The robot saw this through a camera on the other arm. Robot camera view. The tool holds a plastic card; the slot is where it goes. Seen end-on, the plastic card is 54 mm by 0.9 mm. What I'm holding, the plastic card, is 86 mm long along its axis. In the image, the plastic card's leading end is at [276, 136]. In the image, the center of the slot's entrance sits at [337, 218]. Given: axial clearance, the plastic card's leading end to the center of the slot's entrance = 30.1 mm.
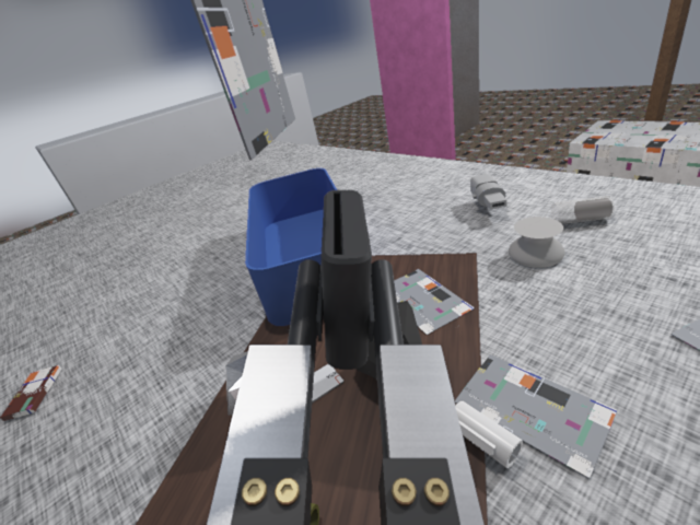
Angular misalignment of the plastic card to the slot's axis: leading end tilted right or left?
right

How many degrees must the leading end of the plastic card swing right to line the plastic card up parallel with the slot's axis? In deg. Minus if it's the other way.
-12.5

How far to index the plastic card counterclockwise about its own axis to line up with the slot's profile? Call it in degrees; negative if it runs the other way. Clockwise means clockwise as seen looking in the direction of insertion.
+10.4

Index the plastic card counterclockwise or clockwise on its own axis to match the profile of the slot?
counterclockwise

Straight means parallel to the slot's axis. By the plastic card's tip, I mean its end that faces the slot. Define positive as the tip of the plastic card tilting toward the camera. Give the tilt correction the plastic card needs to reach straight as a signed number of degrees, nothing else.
-1.5

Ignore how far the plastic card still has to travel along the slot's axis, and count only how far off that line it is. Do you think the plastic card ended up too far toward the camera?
No

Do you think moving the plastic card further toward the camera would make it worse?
No

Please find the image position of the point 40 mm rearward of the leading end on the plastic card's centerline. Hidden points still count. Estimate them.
[237, 13]

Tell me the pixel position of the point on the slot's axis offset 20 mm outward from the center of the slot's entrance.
[336, 169]

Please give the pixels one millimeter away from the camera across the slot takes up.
1.1

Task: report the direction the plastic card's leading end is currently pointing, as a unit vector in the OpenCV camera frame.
[0.22, 0.83, 0.52]

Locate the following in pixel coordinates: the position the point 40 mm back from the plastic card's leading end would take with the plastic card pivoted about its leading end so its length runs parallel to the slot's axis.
[263, 10]

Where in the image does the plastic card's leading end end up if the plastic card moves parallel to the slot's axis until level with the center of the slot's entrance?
[283, 209]
